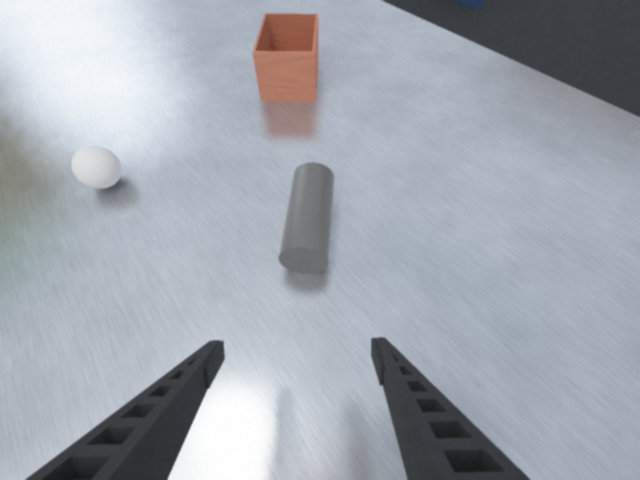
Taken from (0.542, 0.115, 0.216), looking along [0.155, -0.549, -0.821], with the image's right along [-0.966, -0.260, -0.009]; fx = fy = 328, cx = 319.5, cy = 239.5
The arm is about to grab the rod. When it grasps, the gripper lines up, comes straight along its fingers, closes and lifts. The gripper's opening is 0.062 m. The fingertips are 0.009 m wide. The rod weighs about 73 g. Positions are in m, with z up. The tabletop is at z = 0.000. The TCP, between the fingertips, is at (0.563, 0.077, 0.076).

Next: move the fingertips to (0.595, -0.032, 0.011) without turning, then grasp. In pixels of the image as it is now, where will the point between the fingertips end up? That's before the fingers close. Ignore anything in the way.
(306, 227)

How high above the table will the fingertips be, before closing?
0.011 m

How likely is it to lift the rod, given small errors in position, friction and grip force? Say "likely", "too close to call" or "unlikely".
likely

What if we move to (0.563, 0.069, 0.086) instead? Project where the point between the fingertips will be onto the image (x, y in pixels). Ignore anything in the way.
(304, 320)
